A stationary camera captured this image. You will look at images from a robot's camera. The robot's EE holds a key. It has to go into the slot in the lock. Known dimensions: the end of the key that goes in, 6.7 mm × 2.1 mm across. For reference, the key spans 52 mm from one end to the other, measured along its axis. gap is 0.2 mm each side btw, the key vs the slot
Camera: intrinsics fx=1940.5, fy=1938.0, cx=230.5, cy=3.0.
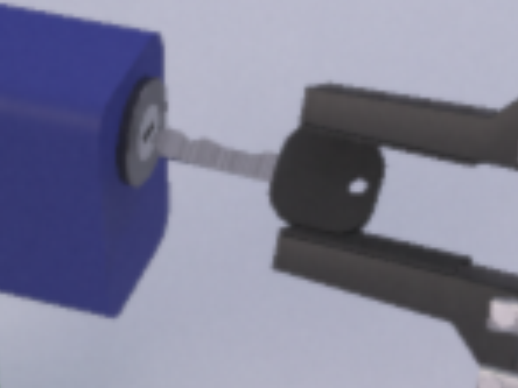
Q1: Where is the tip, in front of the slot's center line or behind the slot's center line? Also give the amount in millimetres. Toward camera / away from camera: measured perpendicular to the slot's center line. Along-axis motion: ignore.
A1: Hard to tell from this view: probably between 5.0 mm in front and 6.0 mm behind. I'd look again from closer, or from another side.
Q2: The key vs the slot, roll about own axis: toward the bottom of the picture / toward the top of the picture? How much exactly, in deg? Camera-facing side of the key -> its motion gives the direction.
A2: Can't tell exactly from this view: somewhere between 14° up and 40° down. I'd look again from closer, or from another side.
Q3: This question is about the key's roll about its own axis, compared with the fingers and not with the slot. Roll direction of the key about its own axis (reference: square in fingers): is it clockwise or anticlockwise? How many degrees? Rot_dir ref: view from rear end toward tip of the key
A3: Unclear from this view: somewhere between 55° clockwise and 1° clockwise. I'd look again from closer, or from another side.
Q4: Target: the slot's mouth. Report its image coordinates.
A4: (148, 132)
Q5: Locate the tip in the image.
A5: (153, 139)
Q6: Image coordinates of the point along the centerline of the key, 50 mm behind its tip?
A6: (369, 189)
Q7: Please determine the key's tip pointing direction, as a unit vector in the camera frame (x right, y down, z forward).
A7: [-0.94, -0.19, 0.29]
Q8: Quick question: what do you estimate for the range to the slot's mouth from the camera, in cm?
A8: 43.2 cm
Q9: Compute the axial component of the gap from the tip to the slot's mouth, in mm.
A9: 1.8 mm
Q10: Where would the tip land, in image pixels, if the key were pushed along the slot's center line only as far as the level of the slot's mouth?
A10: (145, 138)
